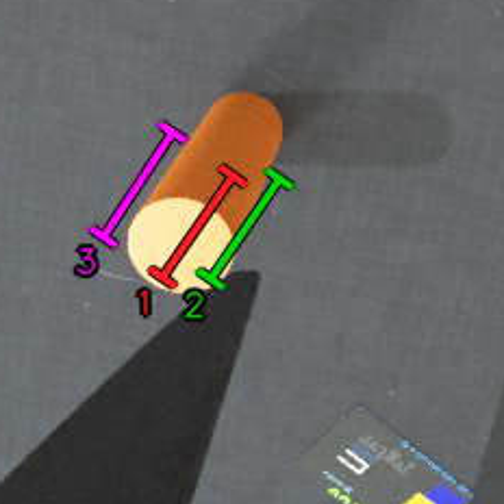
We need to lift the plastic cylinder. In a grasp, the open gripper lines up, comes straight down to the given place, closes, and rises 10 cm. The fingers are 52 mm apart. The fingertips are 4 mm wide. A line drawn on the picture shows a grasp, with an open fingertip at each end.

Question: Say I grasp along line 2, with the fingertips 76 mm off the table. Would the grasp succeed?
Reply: No
